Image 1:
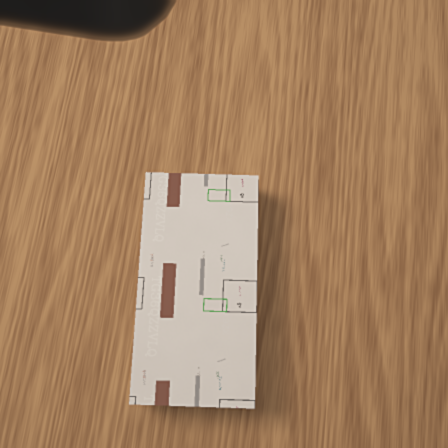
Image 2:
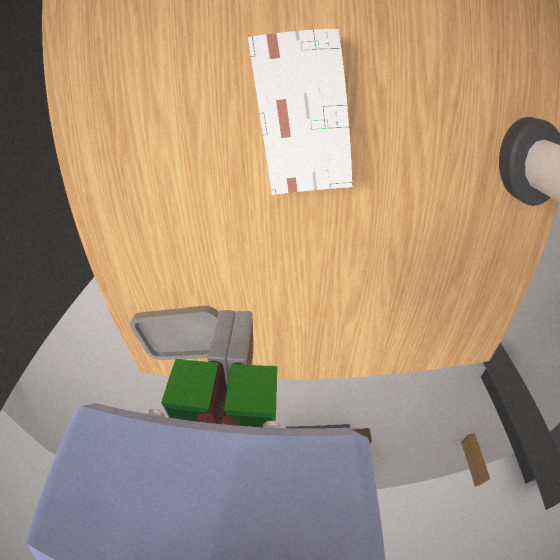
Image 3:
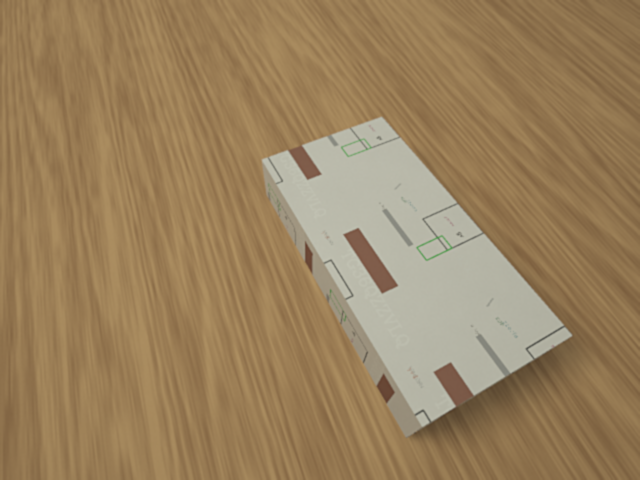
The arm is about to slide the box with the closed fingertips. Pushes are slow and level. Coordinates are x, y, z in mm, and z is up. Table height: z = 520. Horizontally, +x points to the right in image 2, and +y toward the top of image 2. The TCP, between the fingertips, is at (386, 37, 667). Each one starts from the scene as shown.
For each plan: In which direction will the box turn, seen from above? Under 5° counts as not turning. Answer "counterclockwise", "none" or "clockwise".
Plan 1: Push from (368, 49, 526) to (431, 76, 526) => counterclockwise
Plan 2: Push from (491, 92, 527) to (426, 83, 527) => clockwise
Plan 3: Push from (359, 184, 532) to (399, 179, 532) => clockwise
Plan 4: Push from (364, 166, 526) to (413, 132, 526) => clockwise
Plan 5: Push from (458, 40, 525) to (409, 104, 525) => clockwise
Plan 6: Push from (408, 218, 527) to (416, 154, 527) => none
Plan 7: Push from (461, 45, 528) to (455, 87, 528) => counterclockwise
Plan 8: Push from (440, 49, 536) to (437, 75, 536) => none
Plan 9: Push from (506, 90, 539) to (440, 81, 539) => clockwise
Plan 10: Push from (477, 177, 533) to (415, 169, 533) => counterclockwise
